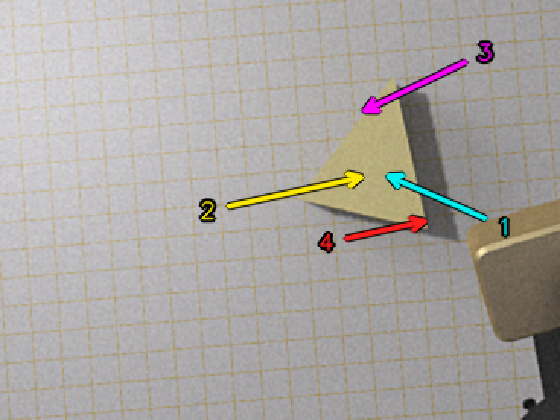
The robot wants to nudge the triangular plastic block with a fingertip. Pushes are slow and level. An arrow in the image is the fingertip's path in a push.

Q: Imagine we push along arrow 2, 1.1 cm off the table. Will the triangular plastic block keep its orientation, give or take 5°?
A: No.
